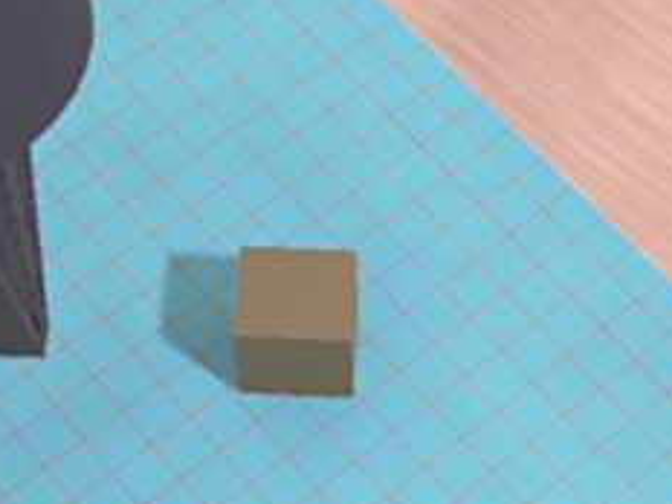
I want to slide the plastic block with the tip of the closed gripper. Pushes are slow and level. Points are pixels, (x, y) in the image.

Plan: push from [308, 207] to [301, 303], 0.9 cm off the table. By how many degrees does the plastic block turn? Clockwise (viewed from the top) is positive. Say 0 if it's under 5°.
0
